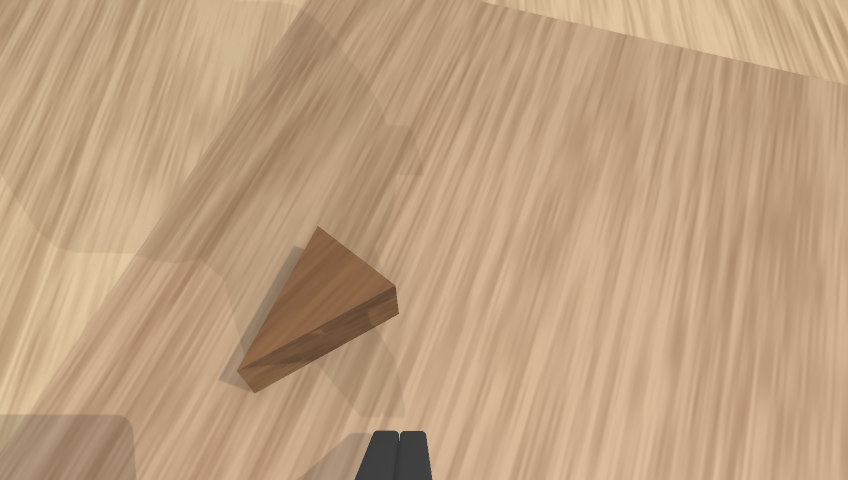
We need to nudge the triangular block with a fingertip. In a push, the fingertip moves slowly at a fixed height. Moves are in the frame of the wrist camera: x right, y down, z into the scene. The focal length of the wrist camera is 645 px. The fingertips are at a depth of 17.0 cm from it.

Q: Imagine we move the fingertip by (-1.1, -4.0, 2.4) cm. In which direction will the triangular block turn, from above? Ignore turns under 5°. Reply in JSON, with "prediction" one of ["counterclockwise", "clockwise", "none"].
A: {"prediction": "counterclockwise"}
